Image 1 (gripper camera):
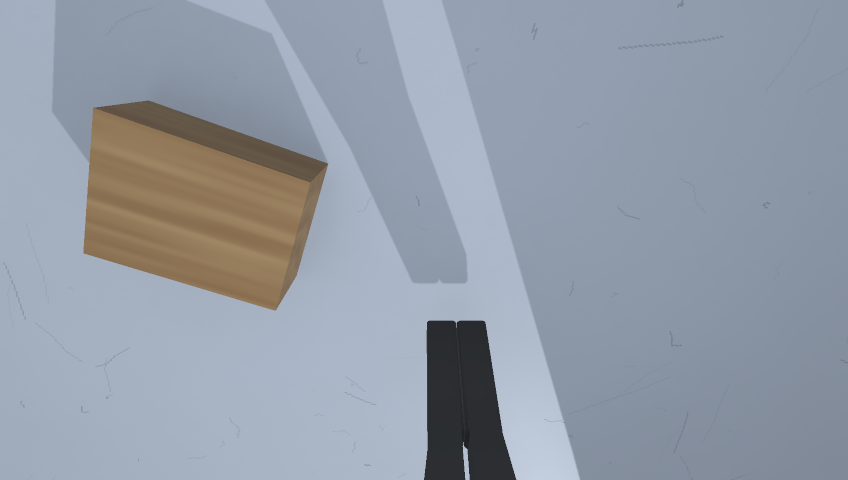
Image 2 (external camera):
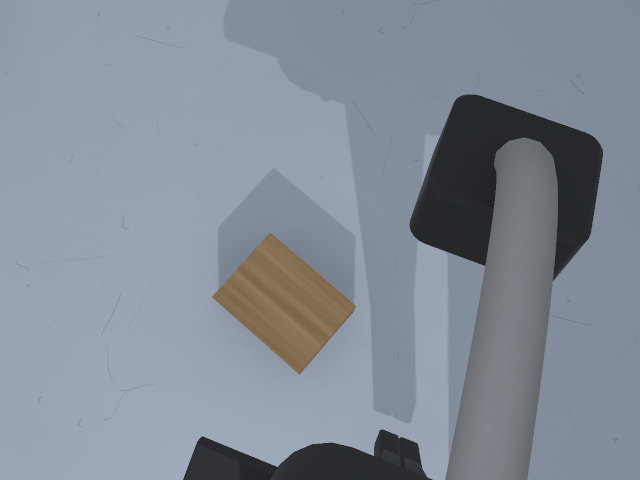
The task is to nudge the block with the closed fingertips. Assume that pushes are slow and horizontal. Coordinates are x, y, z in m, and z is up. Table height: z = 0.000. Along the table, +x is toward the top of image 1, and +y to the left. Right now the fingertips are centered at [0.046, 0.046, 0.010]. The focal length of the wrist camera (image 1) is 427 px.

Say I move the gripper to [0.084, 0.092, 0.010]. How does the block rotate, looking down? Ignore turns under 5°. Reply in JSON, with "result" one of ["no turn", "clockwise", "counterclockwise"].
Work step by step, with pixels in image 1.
The push goes from [455, 329] to [282, 208].
In image 1, it goes mostly left.
The center of mass is at [212, 206].
The push's line passes above the center of mass.
Pushing left, above the center of mass, turns it counterclockwise.
Answer: {"result": "counterclockwise"}

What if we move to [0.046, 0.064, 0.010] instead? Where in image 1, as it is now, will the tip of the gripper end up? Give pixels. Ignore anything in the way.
[393, 329]
